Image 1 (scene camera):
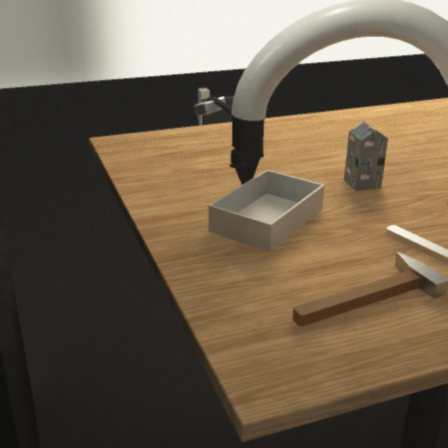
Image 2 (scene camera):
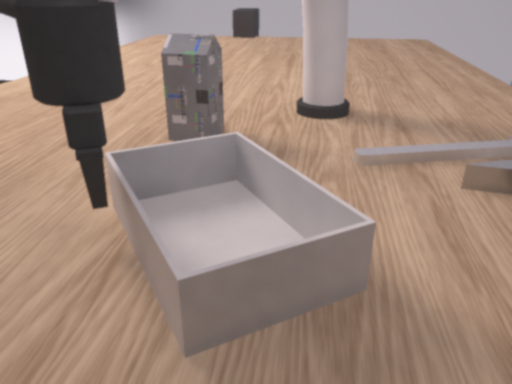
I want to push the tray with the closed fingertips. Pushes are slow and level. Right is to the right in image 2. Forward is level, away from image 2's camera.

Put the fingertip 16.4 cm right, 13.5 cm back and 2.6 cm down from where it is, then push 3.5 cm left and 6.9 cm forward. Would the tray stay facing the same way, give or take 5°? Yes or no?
Yes
